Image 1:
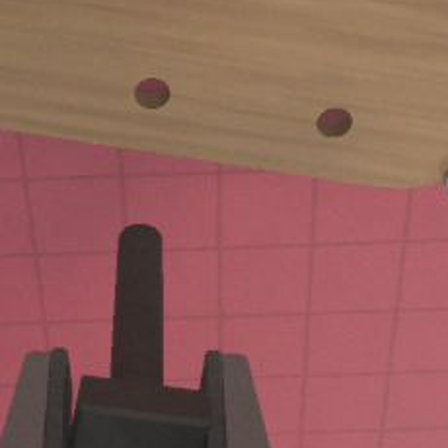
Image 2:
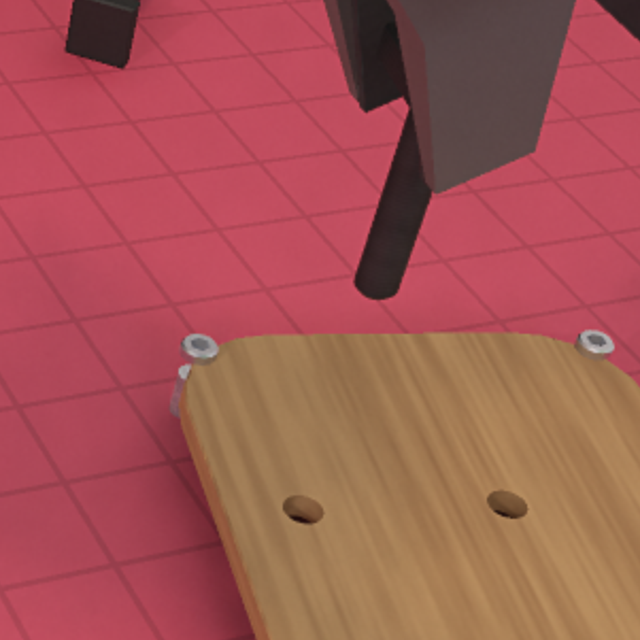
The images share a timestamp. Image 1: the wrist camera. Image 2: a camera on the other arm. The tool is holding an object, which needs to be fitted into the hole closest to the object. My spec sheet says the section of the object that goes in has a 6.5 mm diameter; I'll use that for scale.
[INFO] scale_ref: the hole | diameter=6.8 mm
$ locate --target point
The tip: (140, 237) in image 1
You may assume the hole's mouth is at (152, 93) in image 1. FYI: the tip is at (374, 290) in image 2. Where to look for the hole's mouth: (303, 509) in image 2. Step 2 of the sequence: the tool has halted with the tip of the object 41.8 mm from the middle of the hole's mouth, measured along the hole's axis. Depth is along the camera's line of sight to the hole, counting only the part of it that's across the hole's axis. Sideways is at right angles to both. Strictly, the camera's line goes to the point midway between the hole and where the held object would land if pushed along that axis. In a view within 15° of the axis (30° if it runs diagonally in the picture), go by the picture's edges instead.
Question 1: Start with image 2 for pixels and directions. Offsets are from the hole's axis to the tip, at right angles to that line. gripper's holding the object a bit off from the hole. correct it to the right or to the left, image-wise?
to the right
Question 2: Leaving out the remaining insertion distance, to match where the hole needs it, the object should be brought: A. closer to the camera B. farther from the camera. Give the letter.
A
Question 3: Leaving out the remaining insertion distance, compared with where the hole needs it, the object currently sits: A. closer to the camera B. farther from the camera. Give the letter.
B
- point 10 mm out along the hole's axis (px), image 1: (152, 122)
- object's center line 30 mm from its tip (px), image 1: (135, 404)
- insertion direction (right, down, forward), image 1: [0.00, -0.49, 0.87]
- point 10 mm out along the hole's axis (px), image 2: (319, 463)
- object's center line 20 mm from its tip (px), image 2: (415, 168)
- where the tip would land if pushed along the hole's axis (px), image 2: (299, 502)
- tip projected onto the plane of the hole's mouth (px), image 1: (142, 93)
